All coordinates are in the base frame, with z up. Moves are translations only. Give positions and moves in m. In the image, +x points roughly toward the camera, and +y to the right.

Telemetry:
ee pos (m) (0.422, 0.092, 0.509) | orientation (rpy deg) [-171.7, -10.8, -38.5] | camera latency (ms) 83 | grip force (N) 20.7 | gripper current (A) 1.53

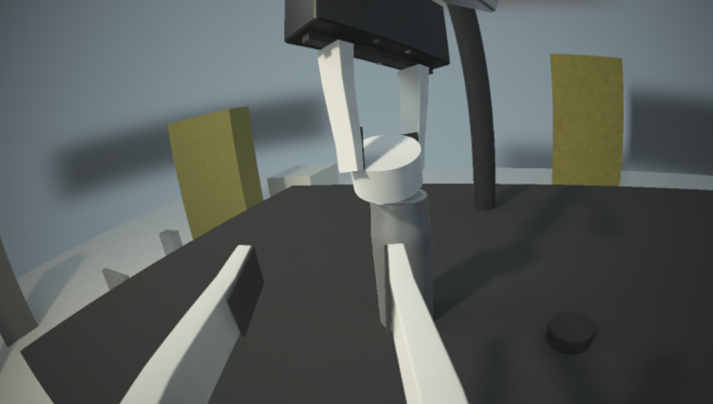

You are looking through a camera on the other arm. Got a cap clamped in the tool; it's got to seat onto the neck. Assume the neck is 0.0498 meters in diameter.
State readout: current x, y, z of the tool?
(0.422, 0.092, 0.509)
